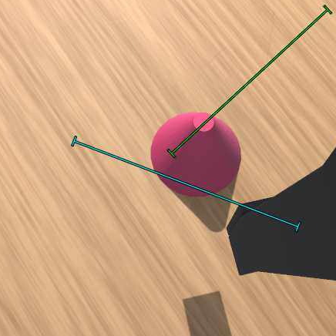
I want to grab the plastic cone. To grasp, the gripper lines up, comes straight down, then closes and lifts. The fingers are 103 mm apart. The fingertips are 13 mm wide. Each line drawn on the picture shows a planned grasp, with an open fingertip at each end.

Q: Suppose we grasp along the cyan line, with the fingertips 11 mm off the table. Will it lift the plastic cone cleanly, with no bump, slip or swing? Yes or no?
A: No
